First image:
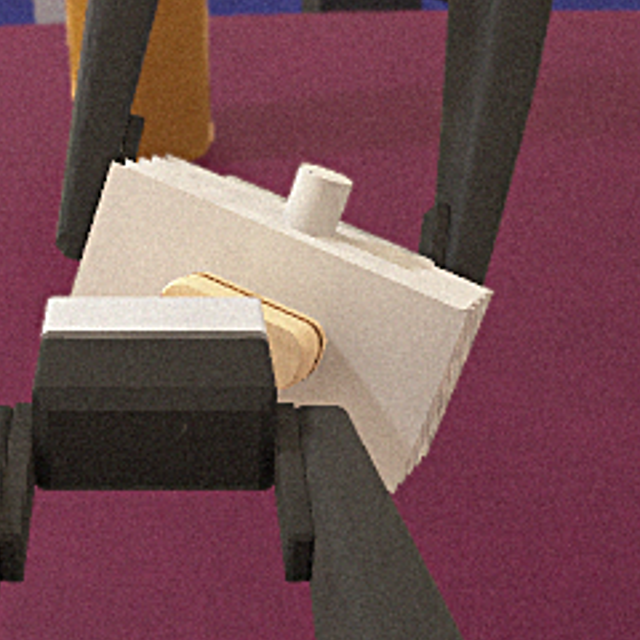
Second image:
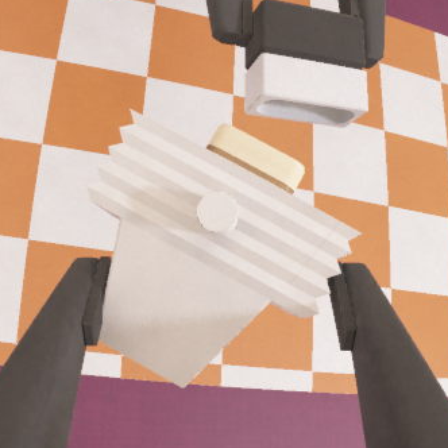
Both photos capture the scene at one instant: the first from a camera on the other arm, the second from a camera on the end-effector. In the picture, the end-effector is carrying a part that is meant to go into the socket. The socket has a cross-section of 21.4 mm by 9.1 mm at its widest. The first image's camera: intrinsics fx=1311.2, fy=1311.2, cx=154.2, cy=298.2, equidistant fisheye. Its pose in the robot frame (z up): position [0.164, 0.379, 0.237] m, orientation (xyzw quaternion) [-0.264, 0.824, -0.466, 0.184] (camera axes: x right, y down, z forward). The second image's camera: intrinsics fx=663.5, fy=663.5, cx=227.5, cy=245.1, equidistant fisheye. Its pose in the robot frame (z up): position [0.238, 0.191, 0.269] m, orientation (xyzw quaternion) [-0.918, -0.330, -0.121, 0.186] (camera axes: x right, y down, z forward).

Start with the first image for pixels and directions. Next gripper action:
Tilt the part's back end 24° left and 16° towards the camera, pivoting on its tip. Roll it 16° clockwise, as seen from its back end. Shift the part 9 mm left and 3 mm towards the camera. Then guide it straight in.

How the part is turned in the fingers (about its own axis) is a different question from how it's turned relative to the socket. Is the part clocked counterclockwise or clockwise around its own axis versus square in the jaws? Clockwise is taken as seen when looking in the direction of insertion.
Counterclockwise
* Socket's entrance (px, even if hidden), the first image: (154, 343)
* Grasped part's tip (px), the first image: (226, 335)
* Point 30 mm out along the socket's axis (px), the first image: (154, 247)
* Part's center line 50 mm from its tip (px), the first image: (344, 277)
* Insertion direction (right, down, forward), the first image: [0.00, 0.41, -0.91]
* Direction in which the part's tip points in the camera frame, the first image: [-0.42, 0.16, -0.89]
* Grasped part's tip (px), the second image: (262, 147)
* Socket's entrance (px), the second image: (306, 112)
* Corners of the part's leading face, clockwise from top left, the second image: (222, 120), (305, 165), (301, 172), (222, 130)
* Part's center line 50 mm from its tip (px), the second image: (146, 356)
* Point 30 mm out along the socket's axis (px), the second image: (308, 250)
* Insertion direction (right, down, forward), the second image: [0.02, -0.98, 0.18]
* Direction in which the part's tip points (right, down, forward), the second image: [0.48, -0.87, 0.07]
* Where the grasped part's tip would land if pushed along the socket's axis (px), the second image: (263, 111)
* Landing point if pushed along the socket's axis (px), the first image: (230, 365)
